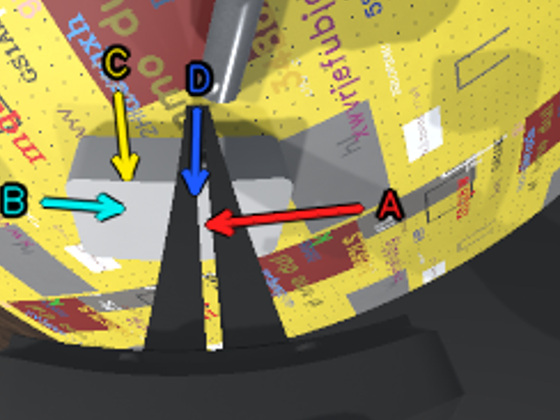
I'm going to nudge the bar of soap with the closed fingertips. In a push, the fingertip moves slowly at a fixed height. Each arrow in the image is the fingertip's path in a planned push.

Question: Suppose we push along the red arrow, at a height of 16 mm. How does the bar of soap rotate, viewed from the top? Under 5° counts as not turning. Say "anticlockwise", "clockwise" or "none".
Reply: clockwise
